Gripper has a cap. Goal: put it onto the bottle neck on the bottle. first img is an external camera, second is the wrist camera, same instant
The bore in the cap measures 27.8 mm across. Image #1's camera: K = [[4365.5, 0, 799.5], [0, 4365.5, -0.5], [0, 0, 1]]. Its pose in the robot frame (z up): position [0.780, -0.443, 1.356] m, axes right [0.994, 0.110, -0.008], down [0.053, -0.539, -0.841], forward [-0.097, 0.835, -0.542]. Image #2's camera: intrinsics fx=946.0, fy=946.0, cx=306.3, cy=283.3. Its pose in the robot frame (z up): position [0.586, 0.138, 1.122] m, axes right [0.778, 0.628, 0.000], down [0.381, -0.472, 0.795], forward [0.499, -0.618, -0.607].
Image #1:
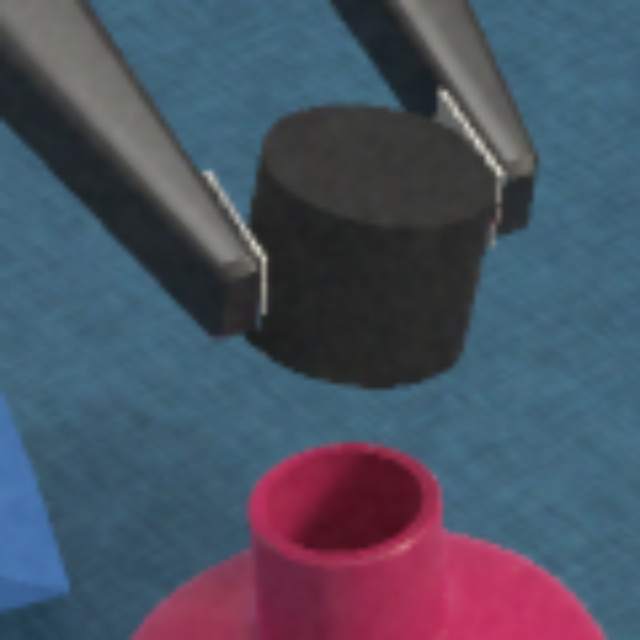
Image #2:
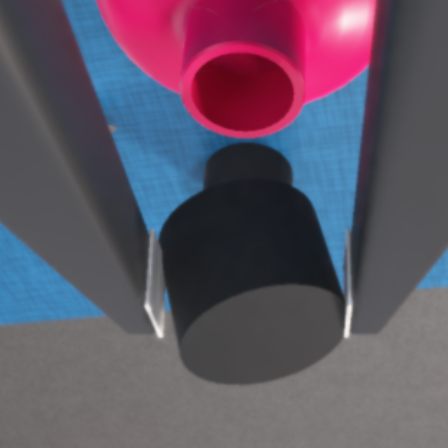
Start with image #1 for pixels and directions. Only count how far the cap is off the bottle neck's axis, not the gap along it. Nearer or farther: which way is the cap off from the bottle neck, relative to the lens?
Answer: Nearer

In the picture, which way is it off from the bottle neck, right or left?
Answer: right

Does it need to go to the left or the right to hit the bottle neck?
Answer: left

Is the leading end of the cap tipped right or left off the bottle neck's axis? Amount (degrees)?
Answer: 13 degrees left

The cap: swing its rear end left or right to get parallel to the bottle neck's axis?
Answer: Left

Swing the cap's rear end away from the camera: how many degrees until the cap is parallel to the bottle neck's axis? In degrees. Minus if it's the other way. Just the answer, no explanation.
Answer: -4
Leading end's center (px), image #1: x=348, y=324
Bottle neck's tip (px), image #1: x=344, y=501
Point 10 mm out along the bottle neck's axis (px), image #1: x=339, y=445
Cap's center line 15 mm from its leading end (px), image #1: x=367, y=230
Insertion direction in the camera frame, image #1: [0.01, 0.84, 0.54]
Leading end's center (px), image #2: x=238, y=233
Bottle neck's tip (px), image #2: x=242, y=93
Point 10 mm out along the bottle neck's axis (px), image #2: x=240, y=125
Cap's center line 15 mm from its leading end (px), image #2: x=254, y=293
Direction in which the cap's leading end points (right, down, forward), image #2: [-0.24, -0.79, 0.57]
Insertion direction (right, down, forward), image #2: [0.00, -0.79, 0.61]
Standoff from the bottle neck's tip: 34.5 mm
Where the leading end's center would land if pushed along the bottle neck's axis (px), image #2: x=245, y=113
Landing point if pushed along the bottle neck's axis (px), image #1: x=364, y=522

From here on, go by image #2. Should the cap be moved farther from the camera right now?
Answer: No

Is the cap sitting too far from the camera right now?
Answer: Yes
